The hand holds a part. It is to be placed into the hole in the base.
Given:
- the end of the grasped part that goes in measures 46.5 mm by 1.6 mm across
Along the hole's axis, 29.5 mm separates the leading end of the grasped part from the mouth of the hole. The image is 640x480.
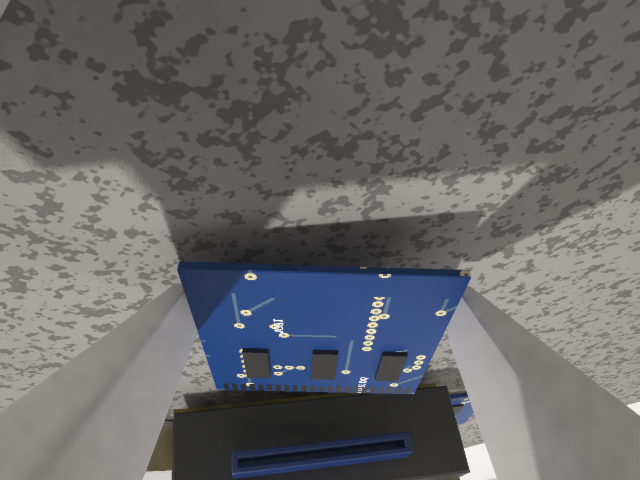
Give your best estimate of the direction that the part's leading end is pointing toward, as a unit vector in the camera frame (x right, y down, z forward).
[-0.04, 0.62, 0.79]
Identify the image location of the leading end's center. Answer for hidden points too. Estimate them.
(315, 388)
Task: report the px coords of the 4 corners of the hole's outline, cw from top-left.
(238, 458), (403, 439), (405, 446), (239, 466)
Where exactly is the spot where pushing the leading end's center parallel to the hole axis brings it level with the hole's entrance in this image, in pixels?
(305, 420)
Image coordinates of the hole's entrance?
(323, 452)
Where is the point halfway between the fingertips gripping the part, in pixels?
(322, 310)
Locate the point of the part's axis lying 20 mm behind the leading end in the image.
(318, 351)
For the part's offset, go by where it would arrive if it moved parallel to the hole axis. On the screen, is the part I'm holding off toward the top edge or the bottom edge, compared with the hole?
top
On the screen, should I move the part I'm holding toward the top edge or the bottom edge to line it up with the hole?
bottom
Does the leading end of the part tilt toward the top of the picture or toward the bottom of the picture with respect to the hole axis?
down
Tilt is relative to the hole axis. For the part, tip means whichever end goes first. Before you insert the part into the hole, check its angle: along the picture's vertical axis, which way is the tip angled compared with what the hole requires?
Down
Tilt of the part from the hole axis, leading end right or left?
right
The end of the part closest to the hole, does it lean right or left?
It leans right.
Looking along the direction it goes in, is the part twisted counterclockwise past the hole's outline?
No.
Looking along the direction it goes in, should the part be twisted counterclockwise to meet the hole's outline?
Yes.
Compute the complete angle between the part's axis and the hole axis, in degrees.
6 deg
